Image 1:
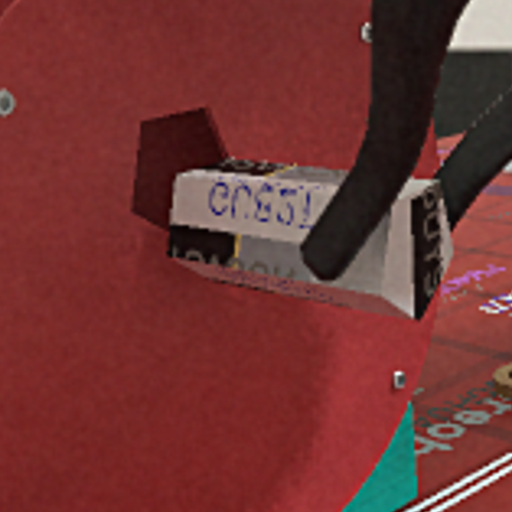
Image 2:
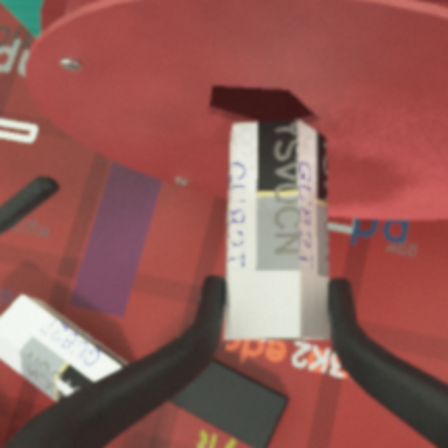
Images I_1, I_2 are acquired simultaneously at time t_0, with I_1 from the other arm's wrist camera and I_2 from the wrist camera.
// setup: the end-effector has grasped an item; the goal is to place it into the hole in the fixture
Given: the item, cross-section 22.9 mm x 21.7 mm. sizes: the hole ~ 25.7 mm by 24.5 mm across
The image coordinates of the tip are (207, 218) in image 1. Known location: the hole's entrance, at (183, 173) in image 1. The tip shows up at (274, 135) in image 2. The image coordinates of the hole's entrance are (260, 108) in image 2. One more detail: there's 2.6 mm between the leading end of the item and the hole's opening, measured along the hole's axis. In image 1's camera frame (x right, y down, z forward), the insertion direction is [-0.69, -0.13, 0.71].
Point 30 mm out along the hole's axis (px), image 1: (303, 181)
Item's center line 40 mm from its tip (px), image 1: (394, 247)
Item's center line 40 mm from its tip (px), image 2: (273, 317)
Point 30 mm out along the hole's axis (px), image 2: (239, 245)
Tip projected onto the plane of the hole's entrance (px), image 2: (275, 124)
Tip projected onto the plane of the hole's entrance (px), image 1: (198, 217)
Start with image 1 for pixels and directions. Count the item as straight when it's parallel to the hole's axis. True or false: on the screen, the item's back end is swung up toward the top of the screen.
False
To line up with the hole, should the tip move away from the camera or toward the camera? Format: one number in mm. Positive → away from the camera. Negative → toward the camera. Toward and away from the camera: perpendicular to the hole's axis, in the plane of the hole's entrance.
-4.4
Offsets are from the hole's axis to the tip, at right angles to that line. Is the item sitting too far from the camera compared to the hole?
Yes
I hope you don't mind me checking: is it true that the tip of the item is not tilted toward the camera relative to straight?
No
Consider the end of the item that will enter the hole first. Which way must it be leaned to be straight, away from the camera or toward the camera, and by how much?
Away from the camera, 8°
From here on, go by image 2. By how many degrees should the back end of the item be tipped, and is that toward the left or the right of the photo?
8°, toward the left.
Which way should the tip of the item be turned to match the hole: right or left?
Right
